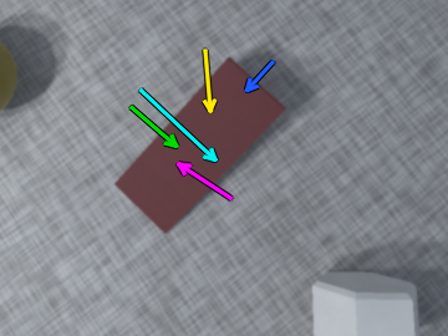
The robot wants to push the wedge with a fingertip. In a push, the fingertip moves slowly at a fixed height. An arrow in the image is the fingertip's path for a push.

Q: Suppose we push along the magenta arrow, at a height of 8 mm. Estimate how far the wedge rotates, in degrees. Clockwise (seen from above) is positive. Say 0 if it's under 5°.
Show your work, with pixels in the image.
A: The push goes from (230, 198) to (179, 164).
In the image, it goes mostly left.
The center of mass is at (212, 130).
The push's line passes below the center of mass.
Pushing left, below the center of mass, turns it clockwise.
Answer: 32
